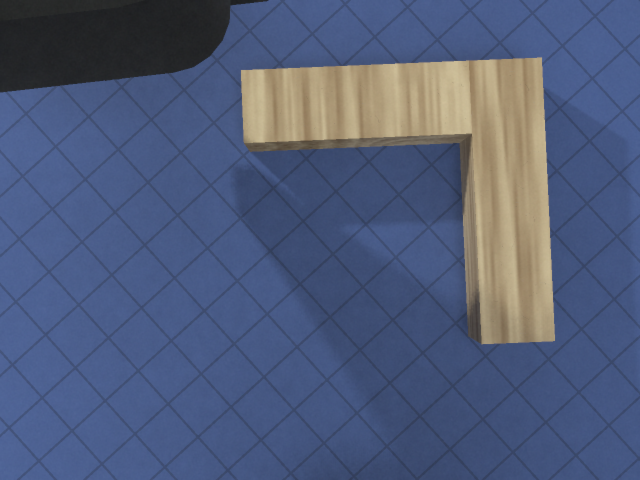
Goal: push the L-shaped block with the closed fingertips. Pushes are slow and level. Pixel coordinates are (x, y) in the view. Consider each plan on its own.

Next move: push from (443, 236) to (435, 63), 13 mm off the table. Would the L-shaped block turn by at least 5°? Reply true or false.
false

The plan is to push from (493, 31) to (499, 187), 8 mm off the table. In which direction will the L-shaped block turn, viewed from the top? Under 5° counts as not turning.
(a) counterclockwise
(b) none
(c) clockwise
c

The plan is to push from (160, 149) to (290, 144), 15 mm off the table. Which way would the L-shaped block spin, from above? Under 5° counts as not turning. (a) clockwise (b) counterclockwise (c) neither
c

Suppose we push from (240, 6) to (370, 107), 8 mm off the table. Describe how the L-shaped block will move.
It slides, and turns counterclockwise by about 10° (seen from above).

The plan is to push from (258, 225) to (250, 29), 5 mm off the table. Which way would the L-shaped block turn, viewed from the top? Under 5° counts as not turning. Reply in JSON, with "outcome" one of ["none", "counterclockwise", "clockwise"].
{"outcome": "clockwise"}

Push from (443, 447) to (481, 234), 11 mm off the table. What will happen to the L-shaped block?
It slides, and turns counterclockwise by about 10° (seen from above).

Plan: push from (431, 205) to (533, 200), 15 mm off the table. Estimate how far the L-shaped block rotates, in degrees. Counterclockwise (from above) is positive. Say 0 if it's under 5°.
11

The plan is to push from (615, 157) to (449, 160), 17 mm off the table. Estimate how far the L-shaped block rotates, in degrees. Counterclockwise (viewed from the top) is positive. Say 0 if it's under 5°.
0

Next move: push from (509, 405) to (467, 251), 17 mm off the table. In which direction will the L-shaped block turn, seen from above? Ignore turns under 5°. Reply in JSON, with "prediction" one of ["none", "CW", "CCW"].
{"prediction": "none"}
